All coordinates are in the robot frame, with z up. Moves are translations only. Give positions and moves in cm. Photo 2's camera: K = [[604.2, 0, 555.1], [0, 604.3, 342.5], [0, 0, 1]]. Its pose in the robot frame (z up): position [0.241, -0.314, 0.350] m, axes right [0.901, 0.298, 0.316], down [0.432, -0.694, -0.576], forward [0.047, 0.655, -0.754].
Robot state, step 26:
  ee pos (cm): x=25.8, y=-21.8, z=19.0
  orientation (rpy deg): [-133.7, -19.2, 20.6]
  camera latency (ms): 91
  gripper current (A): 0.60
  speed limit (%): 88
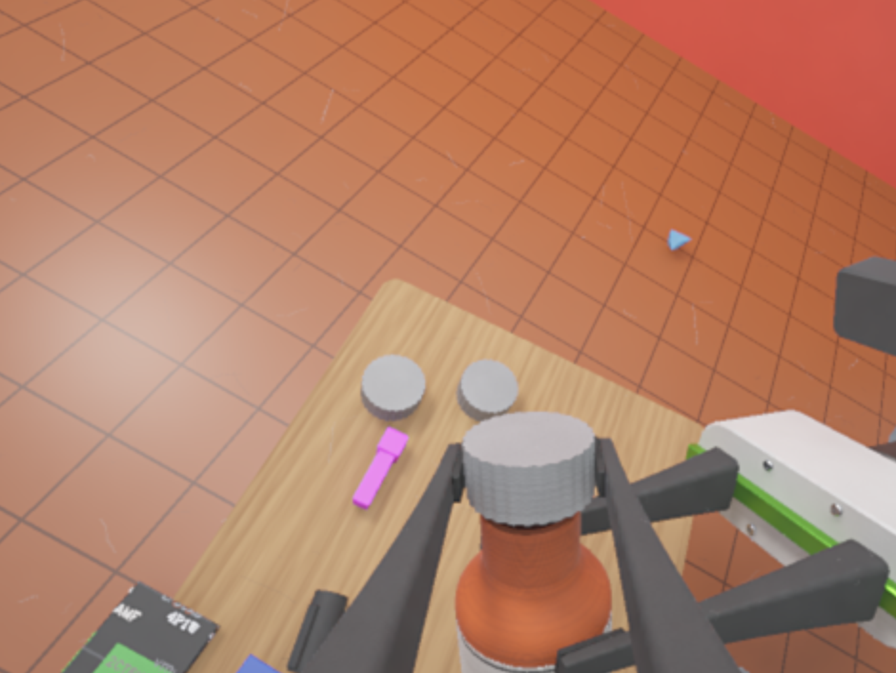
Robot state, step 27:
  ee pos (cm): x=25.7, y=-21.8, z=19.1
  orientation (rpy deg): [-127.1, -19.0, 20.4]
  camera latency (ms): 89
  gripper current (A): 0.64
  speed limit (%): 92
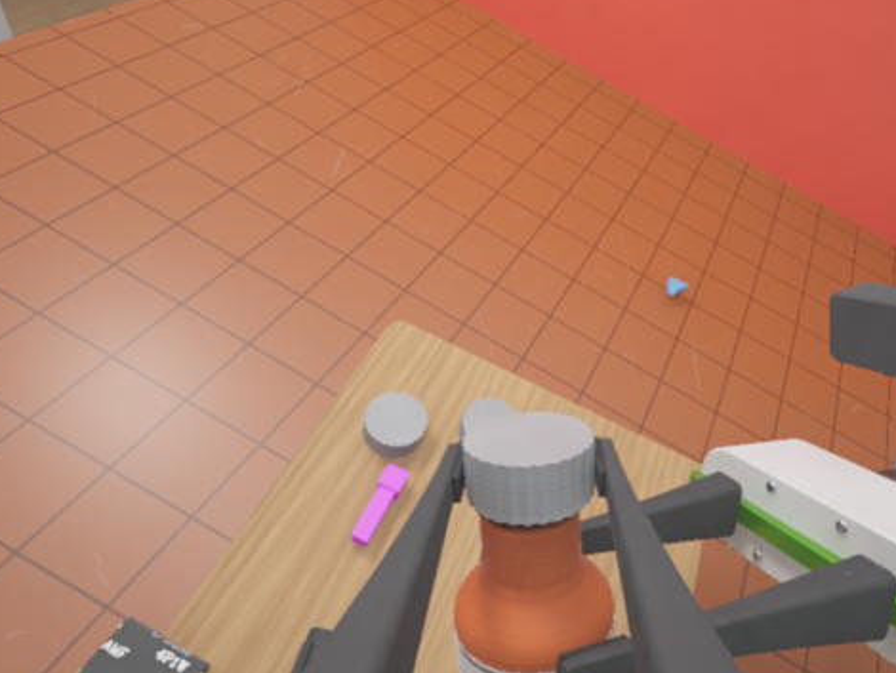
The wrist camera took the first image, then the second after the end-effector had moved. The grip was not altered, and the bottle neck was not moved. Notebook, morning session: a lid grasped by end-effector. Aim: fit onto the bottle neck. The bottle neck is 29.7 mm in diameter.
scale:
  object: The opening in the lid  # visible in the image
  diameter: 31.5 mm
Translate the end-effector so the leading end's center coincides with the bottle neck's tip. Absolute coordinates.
x=25.8, y=-22.1, z=18.8

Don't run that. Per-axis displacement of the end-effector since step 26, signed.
x=-0.1, y=0.0, z=0.1
